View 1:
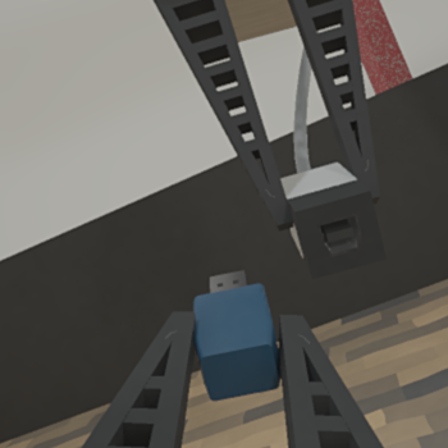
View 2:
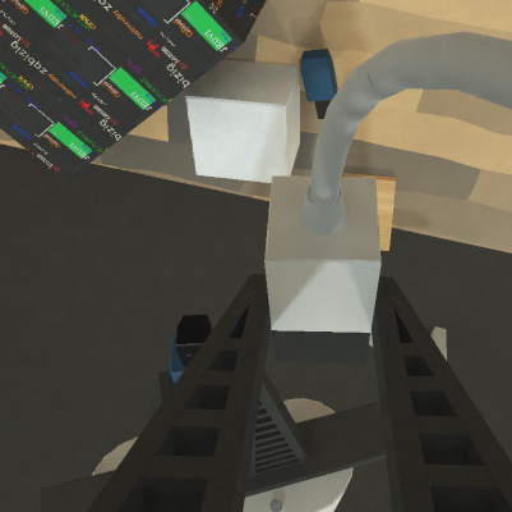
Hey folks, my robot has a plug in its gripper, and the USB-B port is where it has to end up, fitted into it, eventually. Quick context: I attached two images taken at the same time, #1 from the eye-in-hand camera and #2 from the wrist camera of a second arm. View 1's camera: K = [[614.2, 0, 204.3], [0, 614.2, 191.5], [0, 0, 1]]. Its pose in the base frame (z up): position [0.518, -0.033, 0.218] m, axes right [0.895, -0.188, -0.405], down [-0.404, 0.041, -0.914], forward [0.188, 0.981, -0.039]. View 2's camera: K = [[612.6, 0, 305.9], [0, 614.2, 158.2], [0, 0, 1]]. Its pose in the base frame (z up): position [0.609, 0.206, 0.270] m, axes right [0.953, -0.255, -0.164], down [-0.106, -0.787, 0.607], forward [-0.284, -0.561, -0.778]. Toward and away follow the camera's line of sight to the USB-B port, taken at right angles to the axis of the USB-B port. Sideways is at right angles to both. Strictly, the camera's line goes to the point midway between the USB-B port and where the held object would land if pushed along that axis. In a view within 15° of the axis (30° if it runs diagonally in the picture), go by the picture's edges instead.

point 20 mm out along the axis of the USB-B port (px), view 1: (361, 264)
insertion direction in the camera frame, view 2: [-0.01, -0.67, -0.74]

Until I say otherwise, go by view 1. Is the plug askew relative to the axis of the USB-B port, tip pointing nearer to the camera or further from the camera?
nearer

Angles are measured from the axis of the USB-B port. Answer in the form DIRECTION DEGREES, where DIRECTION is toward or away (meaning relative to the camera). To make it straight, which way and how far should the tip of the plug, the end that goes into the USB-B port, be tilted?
away 2

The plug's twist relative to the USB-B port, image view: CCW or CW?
CW

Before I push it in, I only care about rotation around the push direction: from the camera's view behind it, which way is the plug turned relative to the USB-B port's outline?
Clockwise
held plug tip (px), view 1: (230, 287)
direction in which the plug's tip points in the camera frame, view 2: [-0.01, -0.64, -0.77]
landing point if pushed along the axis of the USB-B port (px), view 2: (188, 310)
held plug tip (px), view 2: (193, 329)
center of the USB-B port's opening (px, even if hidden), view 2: (320, 321)
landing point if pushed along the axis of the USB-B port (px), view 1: (228, 274)
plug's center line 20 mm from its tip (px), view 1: (235, 329)
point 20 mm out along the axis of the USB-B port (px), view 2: (319, 362)
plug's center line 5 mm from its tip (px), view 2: (197, 338)
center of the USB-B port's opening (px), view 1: (341, 235)
